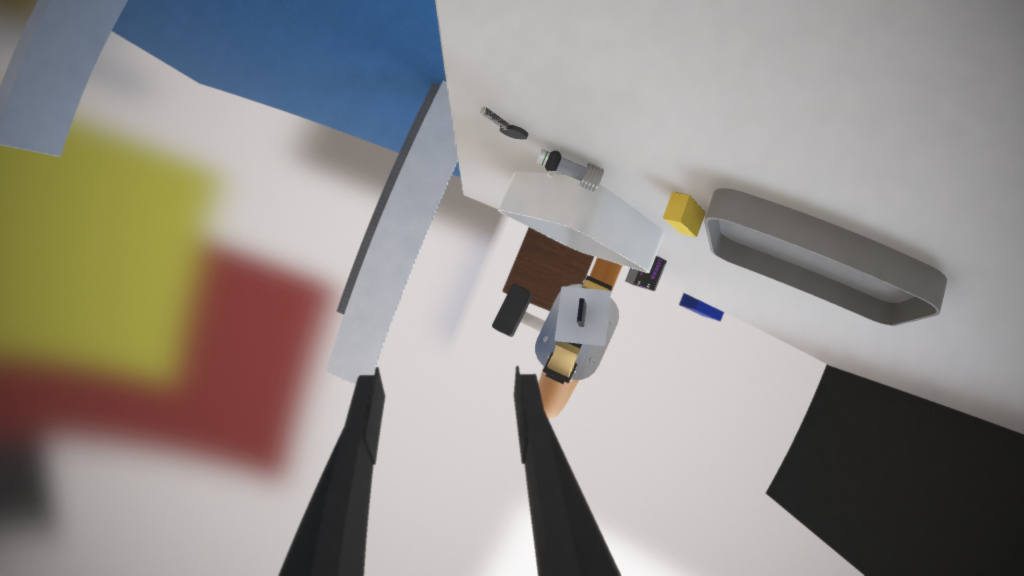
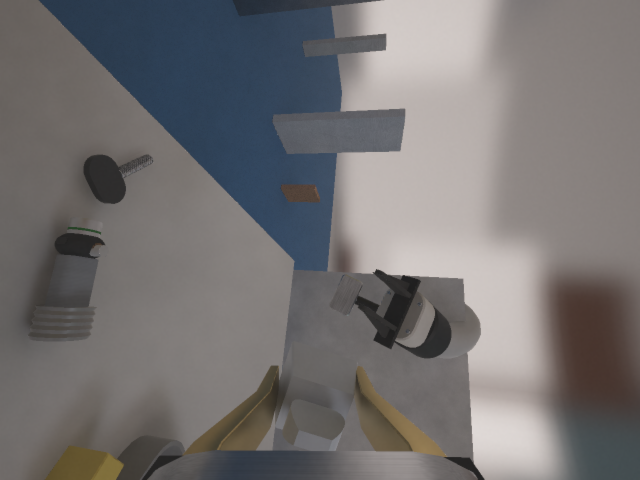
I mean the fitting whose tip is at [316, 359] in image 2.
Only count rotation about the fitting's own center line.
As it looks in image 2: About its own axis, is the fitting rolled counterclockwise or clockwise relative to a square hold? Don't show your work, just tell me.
clockwise
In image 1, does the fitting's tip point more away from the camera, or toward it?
toward
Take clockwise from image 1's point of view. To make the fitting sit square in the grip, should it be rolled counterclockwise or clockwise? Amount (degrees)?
clockwise, 18°
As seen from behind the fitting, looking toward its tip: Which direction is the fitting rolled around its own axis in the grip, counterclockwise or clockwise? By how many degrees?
clockwise, 18°
